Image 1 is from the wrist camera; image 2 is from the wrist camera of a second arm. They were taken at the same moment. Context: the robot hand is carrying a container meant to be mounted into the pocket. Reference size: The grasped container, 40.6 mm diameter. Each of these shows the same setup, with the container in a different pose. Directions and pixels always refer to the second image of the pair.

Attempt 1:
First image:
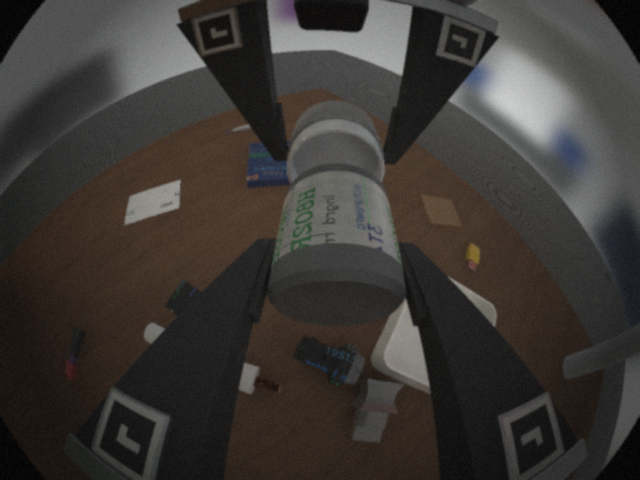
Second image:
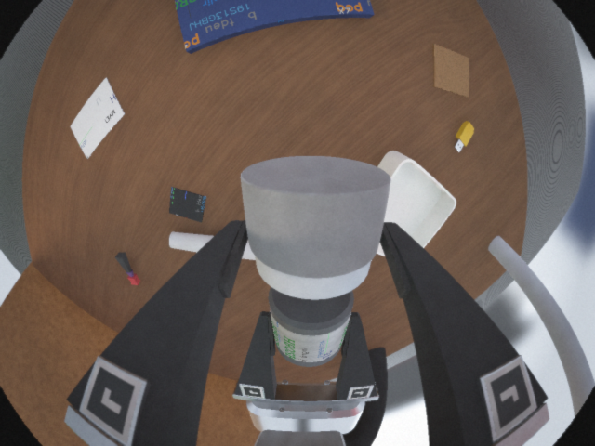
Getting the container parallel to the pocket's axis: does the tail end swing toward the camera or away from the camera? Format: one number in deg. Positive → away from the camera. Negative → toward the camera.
0
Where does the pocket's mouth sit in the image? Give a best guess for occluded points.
x=313, y=257
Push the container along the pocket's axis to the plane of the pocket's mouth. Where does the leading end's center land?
x=313, y=257
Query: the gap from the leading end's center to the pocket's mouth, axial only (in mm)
20.3

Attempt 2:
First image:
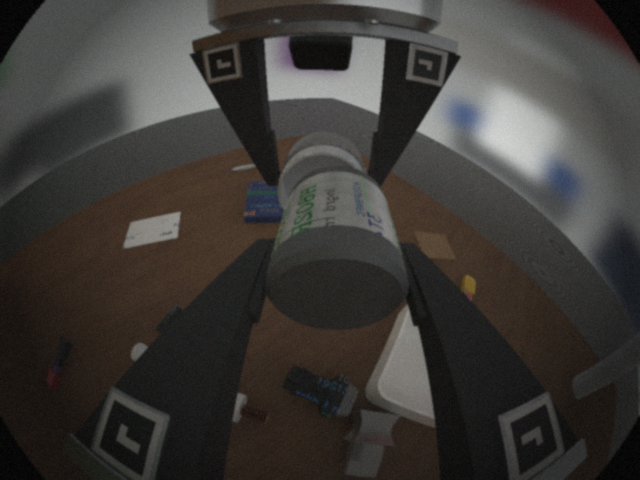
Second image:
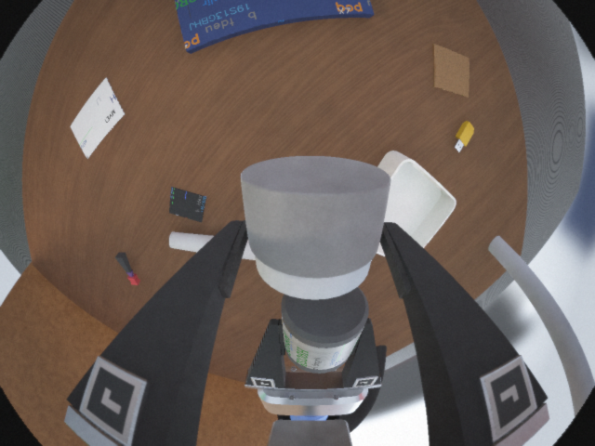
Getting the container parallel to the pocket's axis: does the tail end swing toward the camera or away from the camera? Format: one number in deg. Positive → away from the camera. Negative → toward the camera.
-3
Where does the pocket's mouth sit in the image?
x=313, y=257
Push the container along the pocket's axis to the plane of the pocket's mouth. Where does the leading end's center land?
x=330, y=266
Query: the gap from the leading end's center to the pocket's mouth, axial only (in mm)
21.3

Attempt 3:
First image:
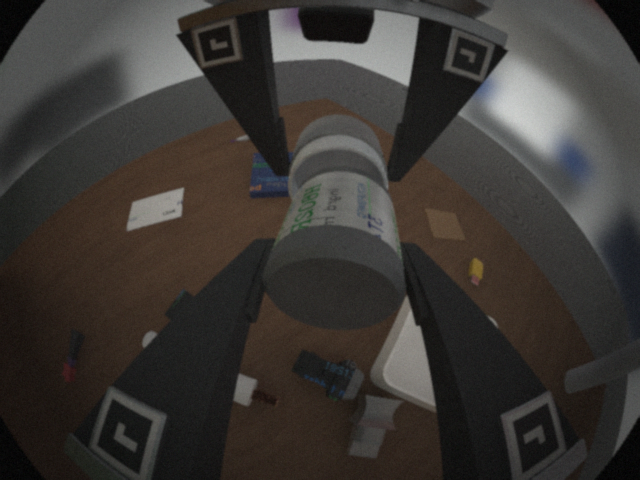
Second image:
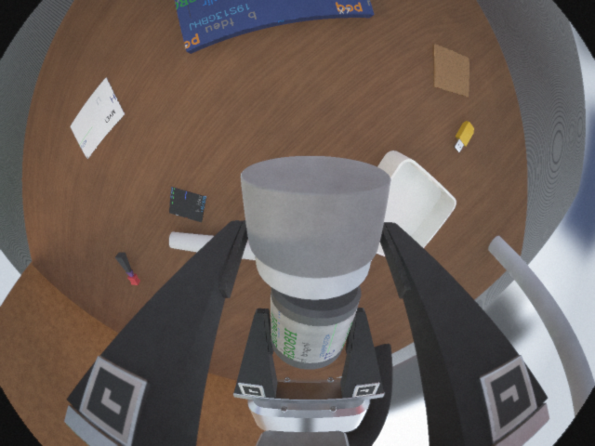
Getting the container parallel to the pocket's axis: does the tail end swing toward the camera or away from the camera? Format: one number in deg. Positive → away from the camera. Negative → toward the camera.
7
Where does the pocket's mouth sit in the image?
x=313, y=257
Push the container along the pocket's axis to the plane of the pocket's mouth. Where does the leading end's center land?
x=318, y=258
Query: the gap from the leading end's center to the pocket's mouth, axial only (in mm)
13.0

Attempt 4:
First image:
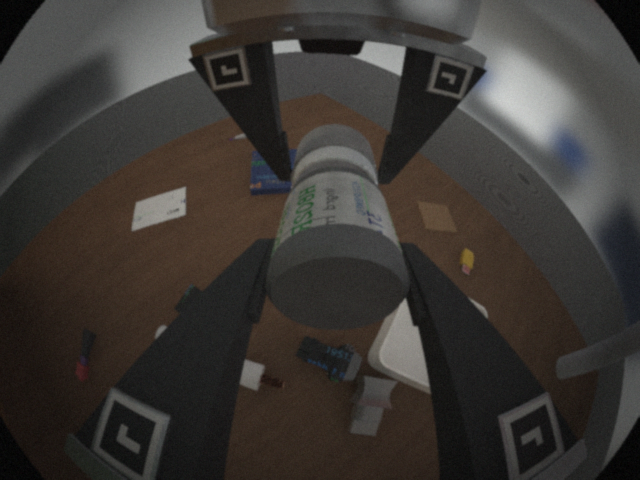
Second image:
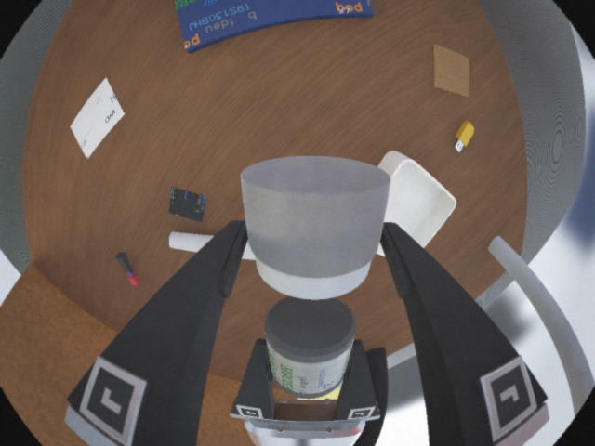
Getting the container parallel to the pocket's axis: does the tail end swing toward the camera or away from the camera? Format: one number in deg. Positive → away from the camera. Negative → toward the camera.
10
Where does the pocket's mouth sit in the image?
x=313, y=257
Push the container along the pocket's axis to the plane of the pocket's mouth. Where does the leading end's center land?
x=312, y=278
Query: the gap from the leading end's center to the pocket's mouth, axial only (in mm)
23.7

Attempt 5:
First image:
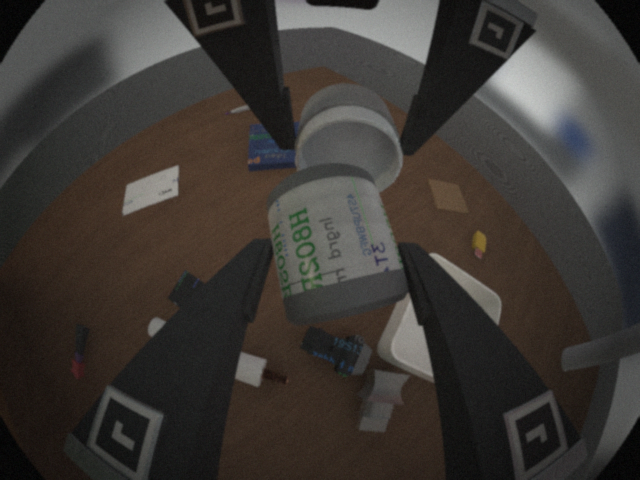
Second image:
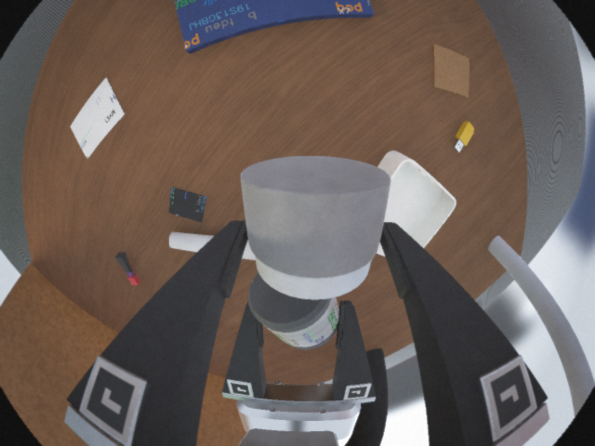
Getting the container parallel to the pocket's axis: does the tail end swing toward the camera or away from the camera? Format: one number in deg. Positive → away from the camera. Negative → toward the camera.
-14
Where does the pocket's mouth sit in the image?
x=313, y=257
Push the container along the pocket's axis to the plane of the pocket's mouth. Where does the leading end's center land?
x=284, y=256
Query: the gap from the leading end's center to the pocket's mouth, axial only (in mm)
17.0

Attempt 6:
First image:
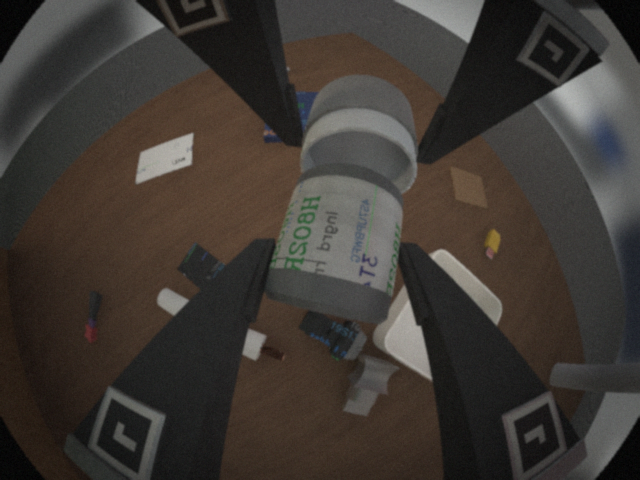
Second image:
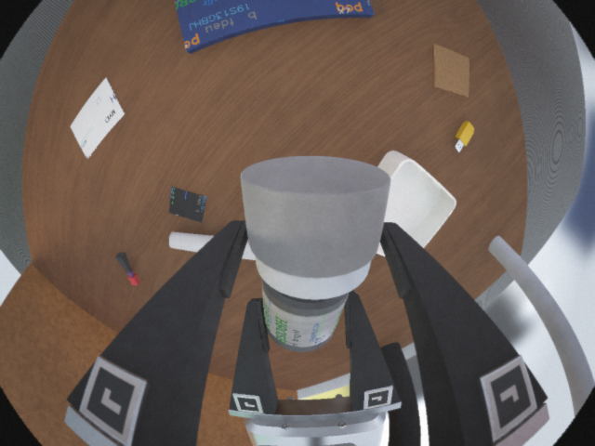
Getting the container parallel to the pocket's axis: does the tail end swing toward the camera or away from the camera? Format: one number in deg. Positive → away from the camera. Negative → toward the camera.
-3
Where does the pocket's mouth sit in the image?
x=313, y=257
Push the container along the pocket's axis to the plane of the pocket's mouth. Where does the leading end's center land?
x=308, y=253
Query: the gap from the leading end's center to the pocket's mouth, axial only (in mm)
8.9
